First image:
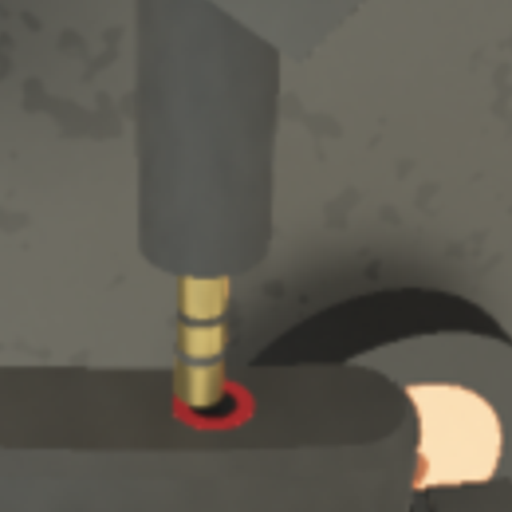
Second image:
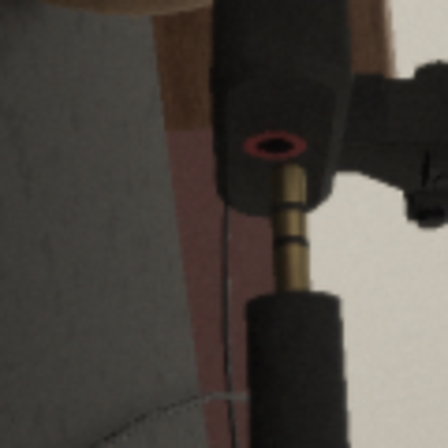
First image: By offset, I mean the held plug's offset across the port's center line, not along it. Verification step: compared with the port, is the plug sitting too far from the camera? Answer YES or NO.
NO
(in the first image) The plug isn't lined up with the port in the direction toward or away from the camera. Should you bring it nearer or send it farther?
Farther
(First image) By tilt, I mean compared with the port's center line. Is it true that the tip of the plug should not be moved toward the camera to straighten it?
No
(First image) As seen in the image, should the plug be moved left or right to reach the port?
Right
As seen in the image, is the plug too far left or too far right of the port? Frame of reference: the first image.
Too far left
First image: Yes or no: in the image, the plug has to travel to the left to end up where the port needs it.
No
